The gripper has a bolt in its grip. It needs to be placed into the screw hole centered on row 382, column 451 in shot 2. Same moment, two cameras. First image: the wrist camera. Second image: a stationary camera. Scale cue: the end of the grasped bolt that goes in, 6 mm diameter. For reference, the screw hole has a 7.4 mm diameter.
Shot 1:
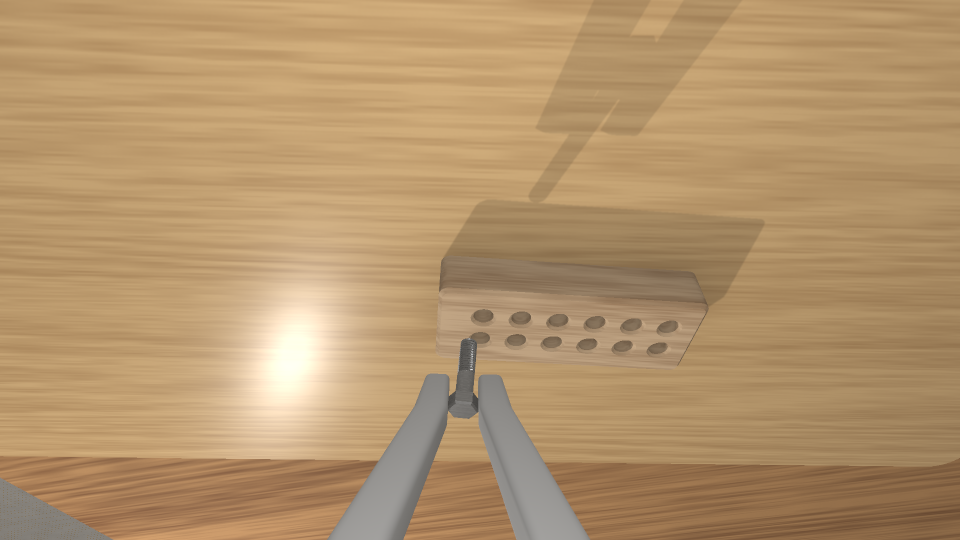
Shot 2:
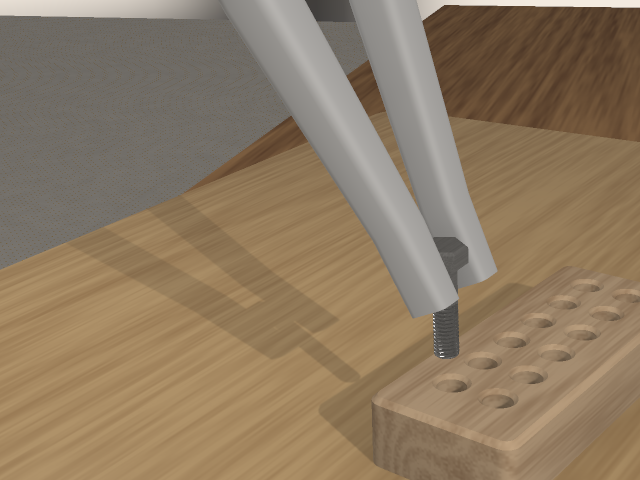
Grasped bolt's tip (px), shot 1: (469, 343)
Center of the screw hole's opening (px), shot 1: (483, 317)
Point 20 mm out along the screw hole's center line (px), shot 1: (484, 361)
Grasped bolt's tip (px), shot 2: (446, 353)
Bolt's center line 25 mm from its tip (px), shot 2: (443, 255)
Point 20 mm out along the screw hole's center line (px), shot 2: (452, 306)
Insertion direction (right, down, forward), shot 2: [0.04, 0.93, 0.36]
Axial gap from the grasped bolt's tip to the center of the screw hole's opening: 10.6 mm
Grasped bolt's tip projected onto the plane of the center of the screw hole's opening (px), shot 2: (446, 393)
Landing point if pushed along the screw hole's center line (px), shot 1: (469, 320)
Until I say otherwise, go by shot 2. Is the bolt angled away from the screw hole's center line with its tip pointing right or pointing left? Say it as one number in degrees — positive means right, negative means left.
+1
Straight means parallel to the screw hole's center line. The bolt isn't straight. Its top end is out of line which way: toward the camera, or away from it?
toward
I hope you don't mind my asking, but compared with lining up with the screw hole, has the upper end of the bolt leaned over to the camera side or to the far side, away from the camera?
Camera side
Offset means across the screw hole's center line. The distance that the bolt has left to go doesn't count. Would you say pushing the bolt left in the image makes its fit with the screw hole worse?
Yes
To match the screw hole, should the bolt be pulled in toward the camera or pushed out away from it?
Pushed out
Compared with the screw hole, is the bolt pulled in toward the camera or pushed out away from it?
Pulled in
